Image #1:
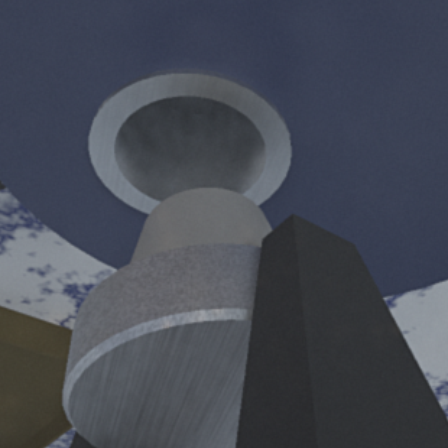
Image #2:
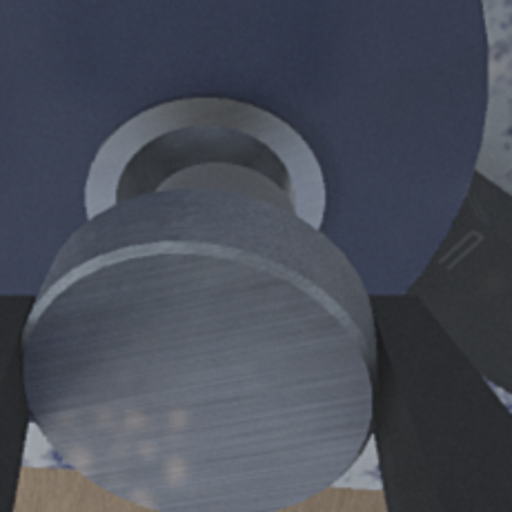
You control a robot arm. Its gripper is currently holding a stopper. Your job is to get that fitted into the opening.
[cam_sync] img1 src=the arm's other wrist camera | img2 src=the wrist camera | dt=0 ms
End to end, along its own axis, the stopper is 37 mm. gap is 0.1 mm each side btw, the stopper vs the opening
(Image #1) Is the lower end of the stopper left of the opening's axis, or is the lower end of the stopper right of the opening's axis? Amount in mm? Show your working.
Leading end at [205, 234], opening at [190, 156]
Gap along the axis ≈ 17.2 mm
Pushed straight in, it lands at [208, 175]
Its miss has a component of 19.2 px right
Scale that way ≈ 4.44 px/mm
Offset = 19.2 / 4.44 = 4.3 mm
So: right, 4.3 mm
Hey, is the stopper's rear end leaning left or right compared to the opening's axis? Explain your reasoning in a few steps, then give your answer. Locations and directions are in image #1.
Leading end at [205, 234]
30 mm back along its center line: [214, 366]
If it were straight, that would be at [199, 374]
The difference has a component of 13.8 px right
At about 6.0 px/mm, that's 13.8 / 6.0 = 2.3 mm
Its rear end leans asin(2.3 / 30) = 4° that way, so its leading end points left
So: right
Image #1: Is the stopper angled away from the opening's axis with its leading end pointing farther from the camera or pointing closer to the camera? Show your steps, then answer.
If it were straight, the stopper would be seen about 51° from end-on
It's seen about 46° from end-on
Its rear end leans 51 - 46 = 5° closer to the camera, so its leading end points farther from the camera
So: farther
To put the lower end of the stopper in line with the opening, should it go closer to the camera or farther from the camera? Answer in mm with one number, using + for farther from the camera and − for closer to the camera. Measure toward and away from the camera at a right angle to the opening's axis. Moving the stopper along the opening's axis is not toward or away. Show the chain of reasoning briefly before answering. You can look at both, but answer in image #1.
Image #1: leading end at [205, 234], opening at [190, 156]
Image #2: leading end at [221, 229], opening at [205, 203]
Let g be the gap along the axis, d the offset away from image #1's camera, and s the offset to the right in image #1
s ≈ 4.3 mm
In image #1 it looks 15.8 mm out along the axis: 0.69 g + 0.73 d - 0.02 s = 15.8
In image #2 it looks 4.3 mm out along the axis: 0.57 g - 0.41 d - 0.71 s = 4.3
Solving: g = 17.0 mm, d = 5.7 mm
So: -5.7
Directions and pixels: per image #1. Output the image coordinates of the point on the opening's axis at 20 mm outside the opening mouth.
[184, 226]
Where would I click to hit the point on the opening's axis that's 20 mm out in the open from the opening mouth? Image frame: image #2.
[205, 272]
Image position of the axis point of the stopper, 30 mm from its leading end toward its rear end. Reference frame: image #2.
[200, 358]
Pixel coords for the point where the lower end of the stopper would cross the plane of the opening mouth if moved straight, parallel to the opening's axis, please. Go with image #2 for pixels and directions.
[219, 173]
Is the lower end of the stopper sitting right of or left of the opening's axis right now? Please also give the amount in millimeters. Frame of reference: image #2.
right, 2.8 mm
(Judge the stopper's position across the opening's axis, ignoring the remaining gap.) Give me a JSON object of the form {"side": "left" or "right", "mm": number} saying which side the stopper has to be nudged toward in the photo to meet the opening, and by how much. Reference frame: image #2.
{"side": "left", "mm": 2.8}
